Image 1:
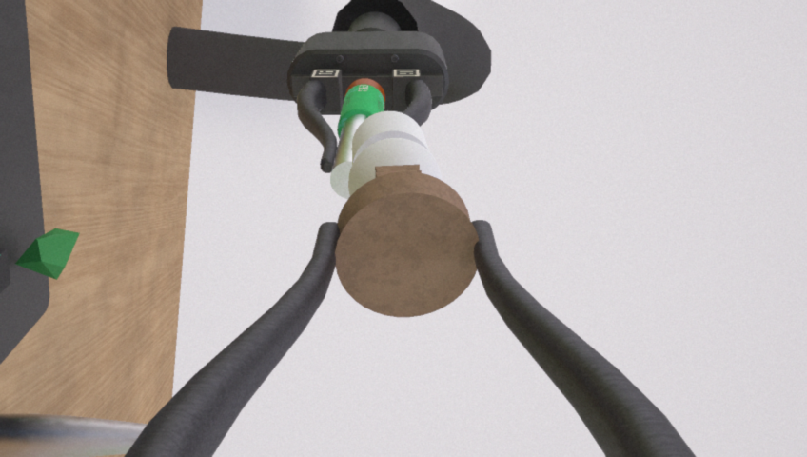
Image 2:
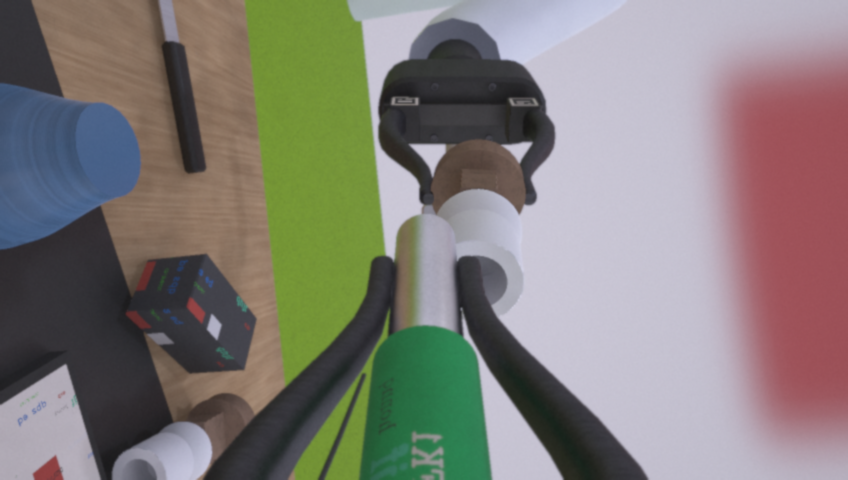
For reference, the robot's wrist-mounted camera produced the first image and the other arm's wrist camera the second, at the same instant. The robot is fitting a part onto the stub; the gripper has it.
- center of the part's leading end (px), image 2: [476, 282]
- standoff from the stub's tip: 1.4 mm
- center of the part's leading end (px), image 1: [388, 146]
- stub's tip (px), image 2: [425, 240]
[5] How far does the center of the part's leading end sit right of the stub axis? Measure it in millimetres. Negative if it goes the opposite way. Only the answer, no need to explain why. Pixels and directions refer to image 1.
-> 13.8
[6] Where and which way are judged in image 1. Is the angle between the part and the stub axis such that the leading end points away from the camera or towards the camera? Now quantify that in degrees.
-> away, 2°
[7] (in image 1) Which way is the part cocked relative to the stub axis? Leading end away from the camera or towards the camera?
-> away
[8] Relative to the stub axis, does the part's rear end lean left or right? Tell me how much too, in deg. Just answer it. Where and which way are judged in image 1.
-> right, 4°
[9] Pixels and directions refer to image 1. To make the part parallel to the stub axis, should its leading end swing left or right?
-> right
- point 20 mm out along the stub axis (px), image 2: [425, 211]
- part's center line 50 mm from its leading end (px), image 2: [477, 216]
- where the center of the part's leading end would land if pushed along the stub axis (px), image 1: [388, 145]
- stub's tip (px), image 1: [351, 180]
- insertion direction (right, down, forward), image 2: [0.00, 0.47, -0.88]
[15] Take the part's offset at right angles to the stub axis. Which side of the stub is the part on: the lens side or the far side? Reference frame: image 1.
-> the lens side
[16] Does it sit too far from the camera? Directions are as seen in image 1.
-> No.
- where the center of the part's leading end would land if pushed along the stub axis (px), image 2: [477, 284]
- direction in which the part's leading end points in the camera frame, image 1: [-0.09, -0.48, 0.87]
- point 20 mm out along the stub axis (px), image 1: [347, 203]
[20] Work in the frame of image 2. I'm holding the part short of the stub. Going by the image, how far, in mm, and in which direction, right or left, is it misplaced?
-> 14.7 mm, right
